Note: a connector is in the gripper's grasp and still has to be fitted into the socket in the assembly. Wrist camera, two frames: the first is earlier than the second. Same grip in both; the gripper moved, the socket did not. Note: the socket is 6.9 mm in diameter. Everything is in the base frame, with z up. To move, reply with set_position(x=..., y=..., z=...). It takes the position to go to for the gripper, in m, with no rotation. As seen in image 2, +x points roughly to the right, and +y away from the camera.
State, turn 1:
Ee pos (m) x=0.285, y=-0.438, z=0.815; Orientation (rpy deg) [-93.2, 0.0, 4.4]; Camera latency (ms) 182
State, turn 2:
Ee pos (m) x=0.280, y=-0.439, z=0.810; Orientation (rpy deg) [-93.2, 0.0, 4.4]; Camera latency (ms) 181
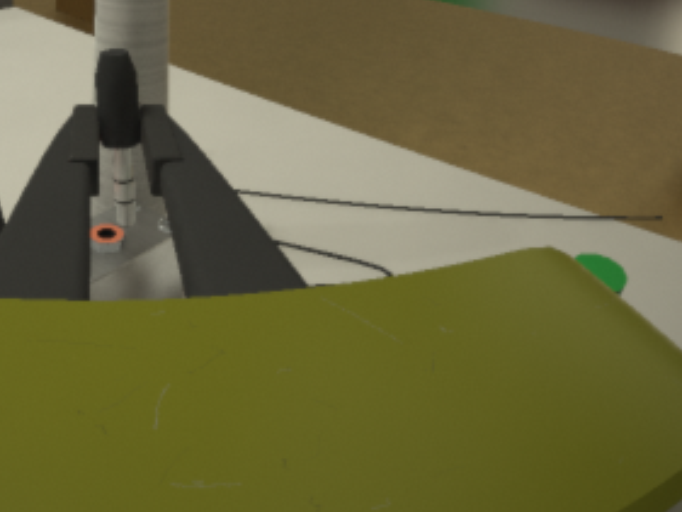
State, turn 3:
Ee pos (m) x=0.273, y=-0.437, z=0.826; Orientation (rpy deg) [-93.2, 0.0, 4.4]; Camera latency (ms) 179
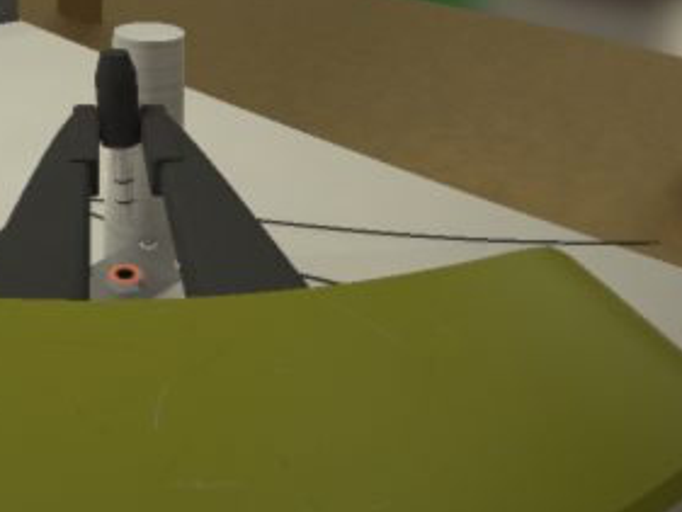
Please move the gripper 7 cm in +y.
set_position(x=0.273, y=-0.367, z=0.826)
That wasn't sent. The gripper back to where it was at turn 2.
set_position(x=0.280, y=-0.439, z=0.810)
